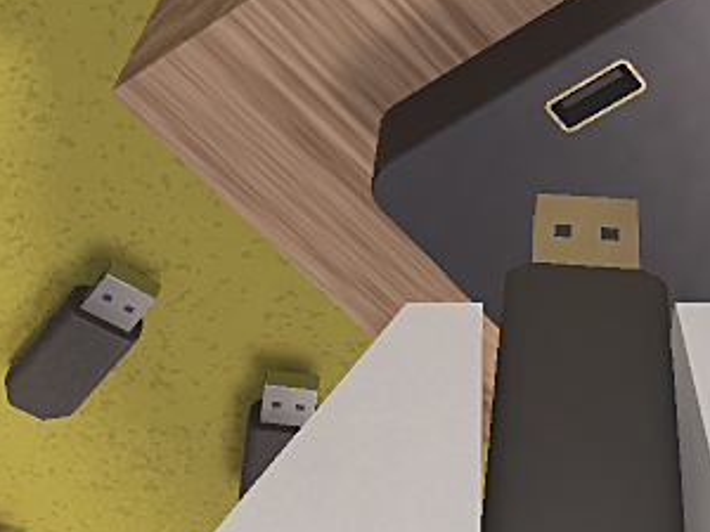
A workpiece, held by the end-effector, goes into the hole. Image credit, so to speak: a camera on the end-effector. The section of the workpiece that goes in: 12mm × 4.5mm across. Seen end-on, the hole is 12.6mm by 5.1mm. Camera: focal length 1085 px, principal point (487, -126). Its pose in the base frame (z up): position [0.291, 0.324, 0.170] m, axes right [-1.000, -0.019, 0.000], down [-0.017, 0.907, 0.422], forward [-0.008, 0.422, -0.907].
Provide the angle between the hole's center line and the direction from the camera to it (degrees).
37°
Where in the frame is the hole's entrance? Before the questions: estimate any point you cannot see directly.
(595, 96)
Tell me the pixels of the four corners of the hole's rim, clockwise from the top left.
(547, 105), (623, 61), (643, 86), (568, 129)
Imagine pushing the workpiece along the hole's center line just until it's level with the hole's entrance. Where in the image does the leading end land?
(571, 83)
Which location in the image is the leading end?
(586, 209)
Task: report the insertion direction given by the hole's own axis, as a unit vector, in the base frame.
[0.00, 0.00, -1.00]
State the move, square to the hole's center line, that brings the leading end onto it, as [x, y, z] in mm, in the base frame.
[-3.5, 2.1, 0.0]
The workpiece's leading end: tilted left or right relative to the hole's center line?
Right
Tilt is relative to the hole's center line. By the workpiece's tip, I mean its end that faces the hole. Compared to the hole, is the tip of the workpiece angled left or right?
Right.
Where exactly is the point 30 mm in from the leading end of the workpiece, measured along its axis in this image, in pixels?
(583, 448)
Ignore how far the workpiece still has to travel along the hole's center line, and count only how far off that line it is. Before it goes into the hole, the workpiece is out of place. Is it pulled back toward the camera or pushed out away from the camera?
Pulled back
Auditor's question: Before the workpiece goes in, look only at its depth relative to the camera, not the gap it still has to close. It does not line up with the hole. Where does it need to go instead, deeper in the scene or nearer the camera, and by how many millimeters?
Deeper in the scene, 2.6 mm
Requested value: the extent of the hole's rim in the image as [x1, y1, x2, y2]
[547, 61, 643, 129]
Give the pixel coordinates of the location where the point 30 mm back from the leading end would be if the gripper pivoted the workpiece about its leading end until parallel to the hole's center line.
(613, 435)
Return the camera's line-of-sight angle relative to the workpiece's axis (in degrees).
46°
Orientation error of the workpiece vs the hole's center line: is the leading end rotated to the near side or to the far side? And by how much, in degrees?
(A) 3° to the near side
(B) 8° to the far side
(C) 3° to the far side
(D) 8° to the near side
A
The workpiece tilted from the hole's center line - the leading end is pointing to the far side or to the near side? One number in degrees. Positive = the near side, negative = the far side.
+3
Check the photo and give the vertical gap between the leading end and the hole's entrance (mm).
24.8 mm
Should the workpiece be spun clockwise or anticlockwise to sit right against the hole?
anticlockwise
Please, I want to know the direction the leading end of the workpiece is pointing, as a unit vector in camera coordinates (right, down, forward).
[0.09, -0.48, 0.87]
